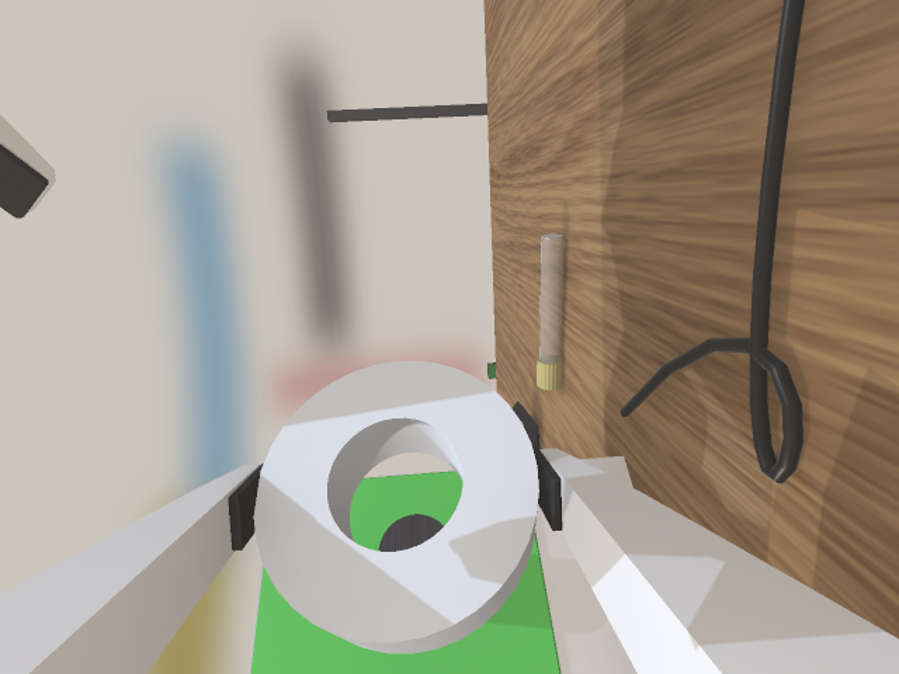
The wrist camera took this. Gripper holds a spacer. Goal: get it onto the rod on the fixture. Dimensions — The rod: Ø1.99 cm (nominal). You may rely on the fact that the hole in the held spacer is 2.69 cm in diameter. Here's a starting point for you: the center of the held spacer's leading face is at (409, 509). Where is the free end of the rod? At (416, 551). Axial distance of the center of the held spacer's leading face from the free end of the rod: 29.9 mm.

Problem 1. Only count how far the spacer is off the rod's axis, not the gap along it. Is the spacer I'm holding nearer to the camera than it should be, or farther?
It's farther than it should be.
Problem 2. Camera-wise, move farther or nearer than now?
Nearer
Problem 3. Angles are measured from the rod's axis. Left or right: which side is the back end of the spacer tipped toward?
Left
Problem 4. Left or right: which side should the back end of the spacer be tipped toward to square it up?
Right
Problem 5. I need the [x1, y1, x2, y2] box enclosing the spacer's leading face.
[285, 399, 535, 653]
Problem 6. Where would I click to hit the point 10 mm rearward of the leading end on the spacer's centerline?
(401, 493)
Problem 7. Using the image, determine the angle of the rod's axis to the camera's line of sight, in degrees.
16 deg
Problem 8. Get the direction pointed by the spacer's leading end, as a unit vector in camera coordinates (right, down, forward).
[0.10, 0.58, 0.81]
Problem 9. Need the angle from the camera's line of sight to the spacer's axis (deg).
21 deg
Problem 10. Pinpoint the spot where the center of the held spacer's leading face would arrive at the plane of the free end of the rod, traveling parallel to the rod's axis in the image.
(415, 547)
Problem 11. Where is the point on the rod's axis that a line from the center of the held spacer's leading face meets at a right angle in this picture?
(409, 513)
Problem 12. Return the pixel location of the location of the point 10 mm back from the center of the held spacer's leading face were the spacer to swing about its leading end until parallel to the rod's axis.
(406, 492)
